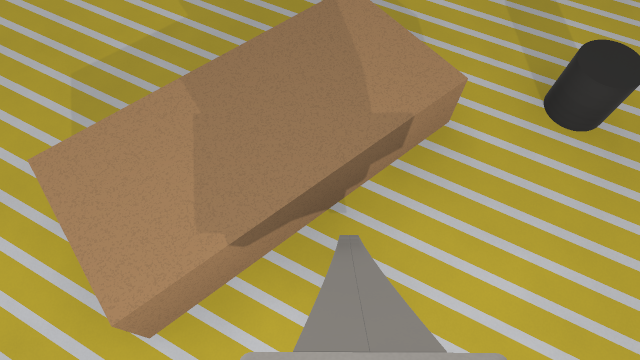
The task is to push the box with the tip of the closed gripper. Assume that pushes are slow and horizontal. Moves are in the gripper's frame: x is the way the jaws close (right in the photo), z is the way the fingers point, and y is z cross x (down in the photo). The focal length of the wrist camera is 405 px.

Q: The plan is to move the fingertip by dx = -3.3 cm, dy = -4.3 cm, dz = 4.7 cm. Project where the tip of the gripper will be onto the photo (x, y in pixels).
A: [283, 127]

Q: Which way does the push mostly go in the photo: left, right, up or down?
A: up

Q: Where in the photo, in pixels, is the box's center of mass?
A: [263, 138]

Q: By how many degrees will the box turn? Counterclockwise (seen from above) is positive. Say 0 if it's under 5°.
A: 17
